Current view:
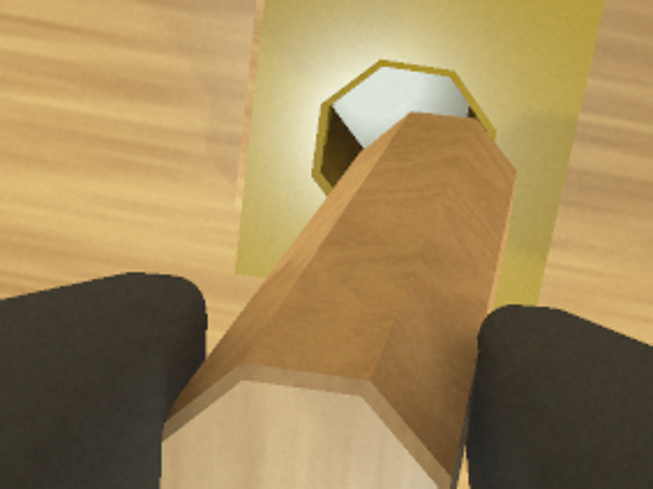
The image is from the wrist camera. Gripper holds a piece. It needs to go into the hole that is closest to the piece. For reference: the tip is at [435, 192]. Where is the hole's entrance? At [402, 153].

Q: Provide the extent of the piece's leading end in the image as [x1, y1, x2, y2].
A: [362, 118, 509, 264]
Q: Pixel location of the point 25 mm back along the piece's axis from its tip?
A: [407, 255]
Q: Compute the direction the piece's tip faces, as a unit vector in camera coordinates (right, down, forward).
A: [0.16, -0.41, 0.90]
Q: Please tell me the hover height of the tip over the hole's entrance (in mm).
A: 12.8
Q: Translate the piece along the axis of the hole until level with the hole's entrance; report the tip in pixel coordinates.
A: [433, 159]
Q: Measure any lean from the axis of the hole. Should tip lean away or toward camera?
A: toward
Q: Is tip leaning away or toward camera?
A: away
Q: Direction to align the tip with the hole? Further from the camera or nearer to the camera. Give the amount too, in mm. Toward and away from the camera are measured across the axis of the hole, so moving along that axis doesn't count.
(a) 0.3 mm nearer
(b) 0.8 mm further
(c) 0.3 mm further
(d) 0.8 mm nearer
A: d
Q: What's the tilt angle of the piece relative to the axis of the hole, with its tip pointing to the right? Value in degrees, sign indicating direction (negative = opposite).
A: 7
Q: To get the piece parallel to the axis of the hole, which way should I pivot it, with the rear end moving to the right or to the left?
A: right
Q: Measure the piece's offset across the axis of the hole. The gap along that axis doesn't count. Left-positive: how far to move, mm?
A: 3.4 mm
